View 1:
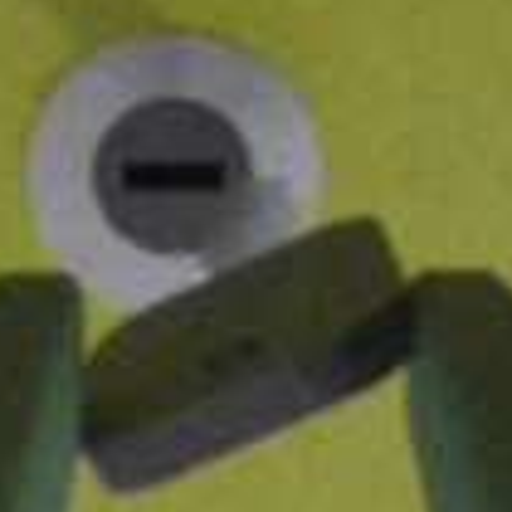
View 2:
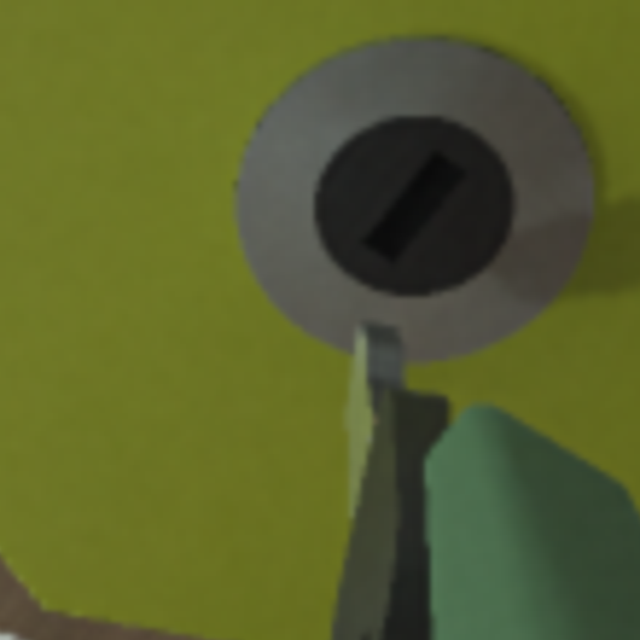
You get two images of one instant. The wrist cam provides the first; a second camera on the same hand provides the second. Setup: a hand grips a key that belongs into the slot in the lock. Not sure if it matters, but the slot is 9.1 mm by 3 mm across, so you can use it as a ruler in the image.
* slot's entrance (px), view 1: (172, 177)
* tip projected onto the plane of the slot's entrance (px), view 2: (371, 275)
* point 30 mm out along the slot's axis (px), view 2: (432, 414)

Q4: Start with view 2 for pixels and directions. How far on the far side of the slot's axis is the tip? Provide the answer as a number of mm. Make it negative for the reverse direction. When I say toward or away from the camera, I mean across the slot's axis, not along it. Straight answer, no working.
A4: +5.3

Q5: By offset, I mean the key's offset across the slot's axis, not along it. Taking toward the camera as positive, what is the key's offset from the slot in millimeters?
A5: -5.3 mm
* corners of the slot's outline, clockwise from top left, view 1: (121, 161), (223, 160), (224, 192), (122, 193)

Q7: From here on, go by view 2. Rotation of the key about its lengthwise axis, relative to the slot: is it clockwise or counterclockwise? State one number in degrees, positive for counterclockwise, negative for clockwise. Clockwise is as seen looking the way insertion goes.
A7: +25

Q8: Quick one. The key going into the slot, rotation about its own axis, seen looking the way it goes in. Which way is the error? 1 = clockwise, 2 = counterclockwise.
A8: 2
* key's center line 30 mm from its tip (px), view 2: (387, 573)
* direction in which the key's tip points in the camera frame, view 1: [0.03, -0.15, 0.99]
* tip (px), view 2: (375, 339)

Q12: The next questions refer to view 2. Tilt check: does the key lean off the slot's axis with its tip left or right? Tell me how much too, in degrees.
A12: 0°
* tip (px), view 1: (243, 199)

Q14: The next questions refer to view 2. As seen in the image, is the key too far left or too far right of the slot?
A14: Too far left

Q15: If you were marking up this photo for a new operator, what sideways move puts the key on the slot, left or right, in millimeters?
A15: Right, 3.5 mm
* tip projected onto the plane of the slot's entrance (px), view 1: (243, 168)
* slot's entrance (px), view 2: (414, 207)
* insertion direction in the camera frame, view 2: [0.03, -0.54, 0.84]
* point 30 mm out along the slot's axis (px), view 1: (157, 287)

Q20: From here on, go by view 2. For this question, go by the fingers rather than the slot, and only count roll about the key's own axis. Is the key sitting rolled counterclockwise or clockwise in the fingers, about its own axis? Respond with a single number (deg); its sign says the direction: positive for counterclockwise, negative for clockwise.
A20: +25
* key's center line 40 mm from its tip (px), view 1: (246, 383)
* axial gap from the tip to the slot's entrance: 9.9 mm
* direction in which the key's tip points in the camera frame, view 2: [0.03, -0.54, 0.84]
